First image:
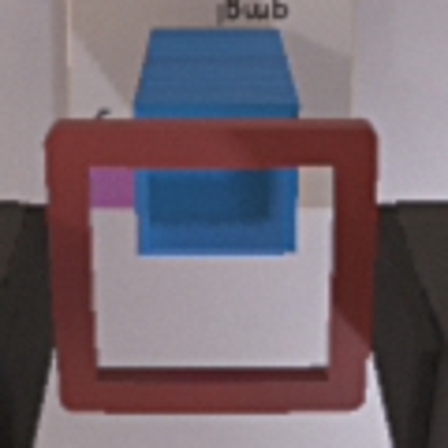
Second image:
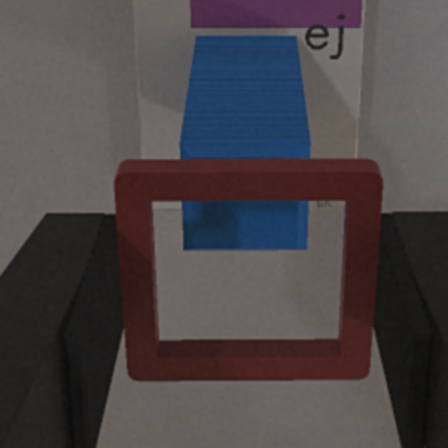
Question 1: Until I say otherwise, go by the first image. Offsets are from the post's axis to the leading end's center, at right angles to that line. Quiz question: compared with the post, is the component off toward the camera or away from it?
Away from it
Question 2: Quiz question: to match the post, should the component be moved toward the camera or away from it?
Toward it
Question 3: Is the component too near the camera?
No
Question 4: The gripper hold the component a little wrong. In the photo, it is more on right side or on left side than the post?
Left side
